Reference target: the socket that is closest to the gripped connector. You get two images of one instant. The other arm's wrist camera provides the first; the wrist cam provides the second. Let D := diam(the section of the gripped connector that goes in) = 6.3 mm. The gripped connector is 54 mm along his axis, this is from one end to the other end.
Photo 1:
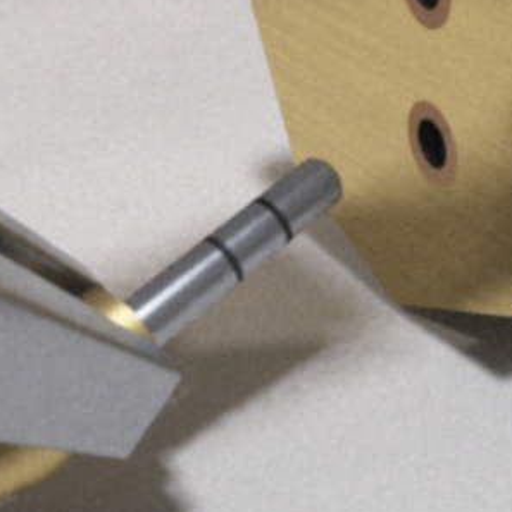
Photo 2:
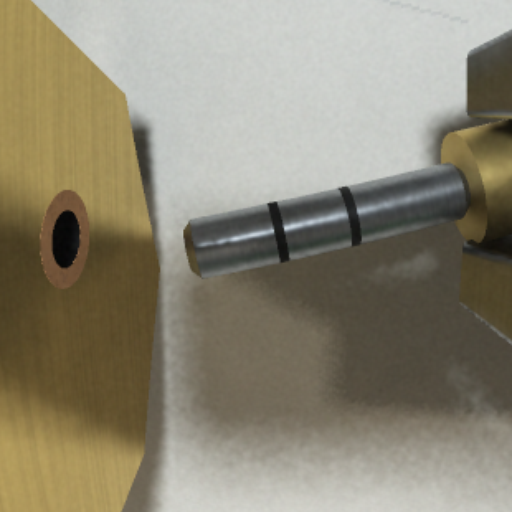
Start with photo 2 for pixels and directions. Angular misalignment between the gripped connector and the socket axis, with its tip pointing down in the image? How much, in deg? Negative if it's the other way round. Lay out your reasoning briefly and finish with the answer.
Tip at (188,250)
30 mm back along its center line: (462,188)
If it were straight, that would be at (485,260)
The difference has a component of 75.5 px up in the image
At about 9.64 px/mm, that's 75.5 / 9.64 = 7.8 mm
Its tail end leans asin(7.8 / 30) = 15° that way, so its tip points down in the image
=> 15

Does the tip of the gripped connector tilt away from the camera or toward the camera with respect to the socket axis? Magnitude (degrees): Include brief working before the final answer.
If it were straight, the gripped connector would be seen about 72° from end-on
It's seen about 84° from end-on
Its tail end leans 84 - 72 = 12° away from the camera, so its tip points toward the camera
=> 12° toward

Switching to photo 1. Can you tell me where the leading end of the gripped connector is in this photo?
(329,175)

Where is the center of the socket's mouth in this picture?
(432,143)

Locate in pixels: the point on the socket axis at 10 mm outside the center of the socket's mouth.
(361,165)

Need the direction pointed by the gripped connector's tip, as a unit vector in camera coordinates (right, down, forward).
[0.66, -0.57, 0.48]

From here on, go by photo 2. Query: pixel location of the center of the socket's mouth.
(66,239)

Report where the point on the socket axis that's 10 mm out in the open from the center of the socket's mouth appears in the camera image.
(148,247)

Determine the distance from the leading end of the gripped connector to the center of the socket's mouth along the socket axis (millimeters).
14.4

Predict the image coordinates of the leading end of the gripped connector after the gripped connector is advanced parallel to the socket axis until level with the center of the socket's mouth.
(66,239)

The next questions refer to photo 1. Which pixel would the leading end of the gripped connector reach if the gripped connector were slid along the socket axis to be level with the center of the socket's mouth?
(431,143)

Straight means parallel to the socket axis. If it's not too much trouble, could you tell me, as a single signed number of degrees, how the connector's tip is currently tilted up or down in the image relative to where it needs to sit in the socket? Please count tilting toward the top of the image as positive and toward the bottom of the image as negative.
+19°

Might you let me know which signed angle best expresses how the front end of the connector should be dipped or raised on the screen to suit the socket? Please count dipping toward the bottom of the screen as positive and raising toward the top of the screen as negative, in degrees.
+19°
